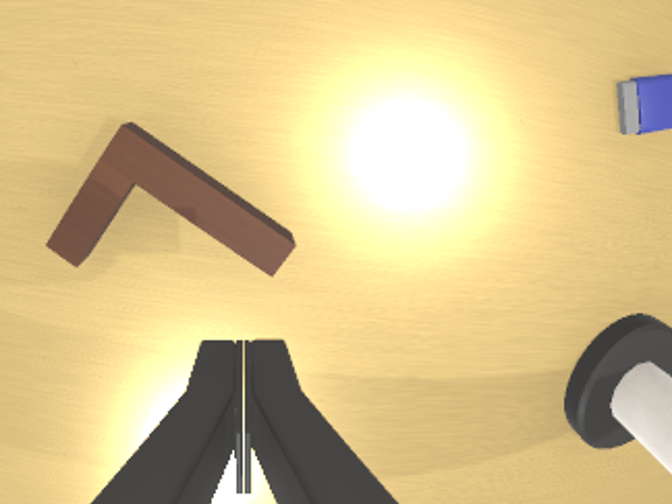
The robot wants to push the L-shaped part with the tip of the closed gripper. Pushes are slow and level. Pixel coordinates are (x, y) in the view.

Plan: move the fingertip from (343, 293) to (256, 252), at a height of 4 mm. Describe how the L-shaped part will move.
It slides along with almost no turn.
